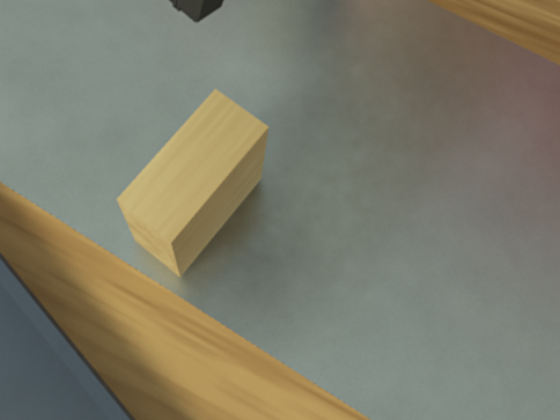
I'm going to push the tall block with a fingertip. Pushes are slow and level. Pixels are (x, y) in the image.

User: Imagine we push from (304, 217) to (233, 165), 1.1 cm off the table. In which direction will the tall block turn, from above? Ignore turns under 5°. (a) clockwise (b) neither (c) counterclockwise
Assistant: c
